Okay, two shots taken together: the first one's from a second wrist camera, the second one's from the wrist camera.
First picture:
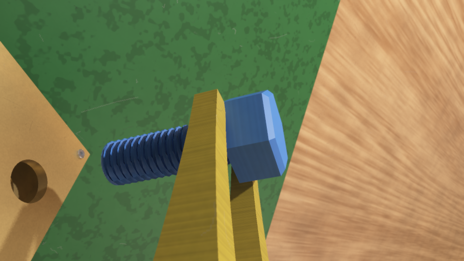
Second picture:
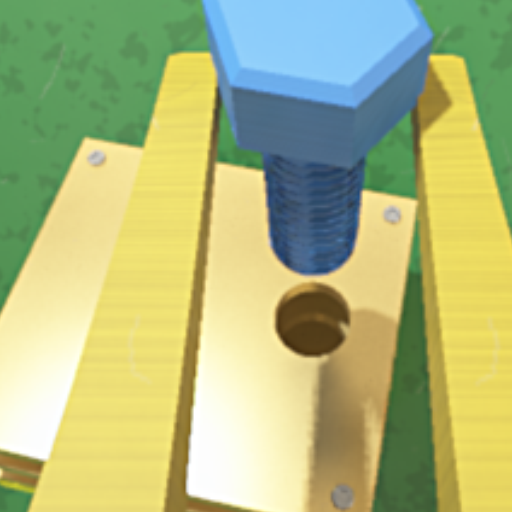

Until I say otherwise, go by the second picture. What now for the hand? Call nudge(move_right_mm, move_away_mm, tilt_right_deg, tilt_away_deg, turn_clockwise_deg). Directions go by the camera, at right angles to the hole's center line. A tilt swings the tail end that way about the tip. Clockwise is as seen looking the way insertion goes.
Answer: nudge(0.0, 0.0, 0, 0, 0)
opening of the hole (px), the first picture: x=30, y=181
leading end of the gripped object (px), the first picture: x=114, y=163
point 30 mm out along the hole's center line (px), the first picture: x=97, y=167
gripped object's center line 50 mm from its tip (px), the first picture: x=251, y=135
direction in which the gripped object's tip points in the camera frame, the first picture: [-0.95, 0.20, 0.25]
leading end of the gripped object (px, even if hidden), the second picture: x=313, y=237
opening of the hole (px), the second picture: x=312, y=318
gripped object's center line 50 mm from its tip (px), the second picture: x=315, y=55
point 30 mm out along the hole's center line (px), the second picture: x=313, y=254
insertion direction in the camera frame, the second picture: [-0.01, 0.63, 0.77]
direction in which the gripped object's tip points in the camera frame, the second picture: [-0.02, 0.63, 0.77]
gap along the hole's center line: 36.8 mm
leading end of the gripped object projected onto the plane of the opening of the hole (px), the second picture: x=312, y=318
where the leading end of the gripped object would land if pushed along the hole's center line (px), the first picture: x=30, y=181
